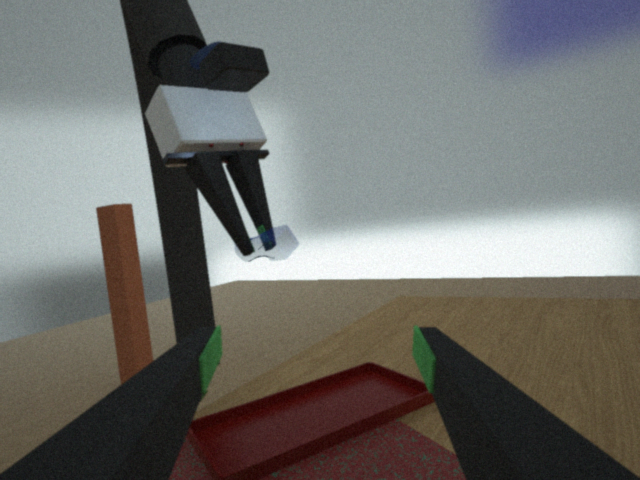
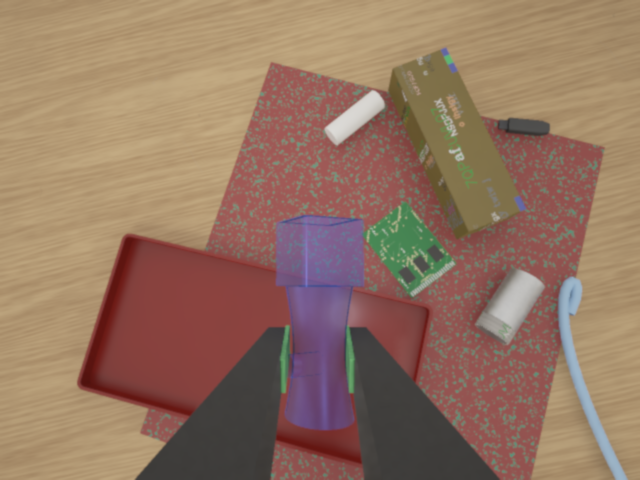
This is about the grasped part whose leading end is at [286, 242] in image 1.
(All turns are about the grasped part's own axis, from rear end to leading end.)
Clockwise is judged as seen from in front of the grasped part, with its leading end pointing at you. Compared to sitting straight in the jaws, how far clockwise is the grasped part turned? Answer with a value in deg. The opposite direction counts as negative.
-28
